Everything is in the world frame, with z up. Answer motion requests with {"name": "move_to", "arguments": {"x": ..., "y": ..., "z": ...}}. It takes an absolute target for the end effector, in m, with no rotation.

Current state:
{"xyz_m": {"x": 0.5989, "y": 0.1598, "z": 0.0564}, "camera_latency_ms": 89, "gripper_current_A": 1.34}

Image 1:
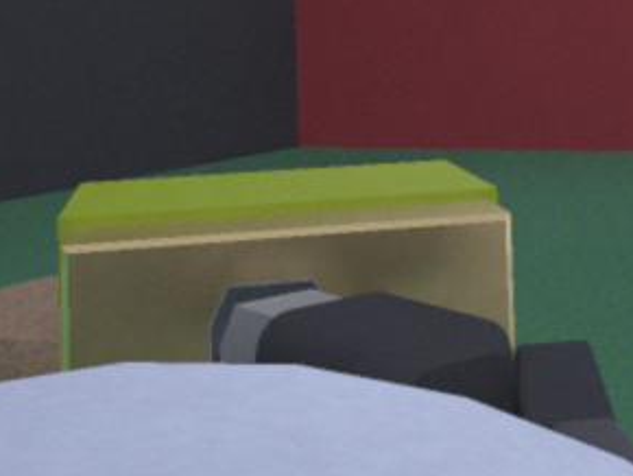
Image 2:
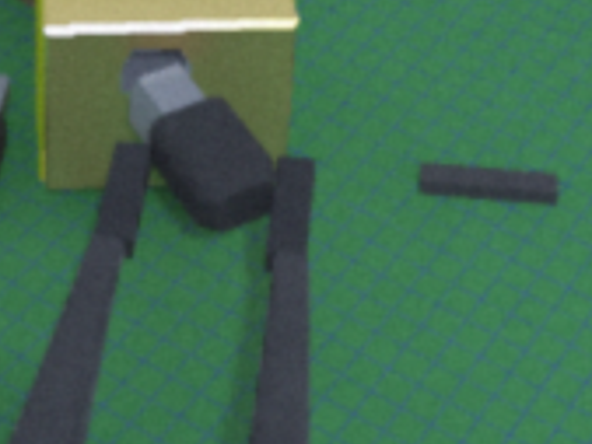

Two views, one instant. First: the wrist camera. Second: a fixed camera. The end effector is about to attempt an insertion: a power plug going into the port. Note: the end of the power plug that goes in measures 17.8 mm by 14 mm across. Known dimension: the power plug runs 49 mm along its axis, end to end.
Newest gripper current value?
1.34 A
